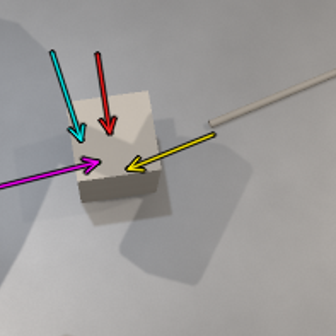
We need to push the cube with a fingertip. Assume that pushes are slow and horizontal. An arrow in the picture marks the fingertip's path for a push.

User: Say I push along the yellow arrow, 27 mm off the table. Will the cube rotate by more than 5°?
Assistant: Yes.
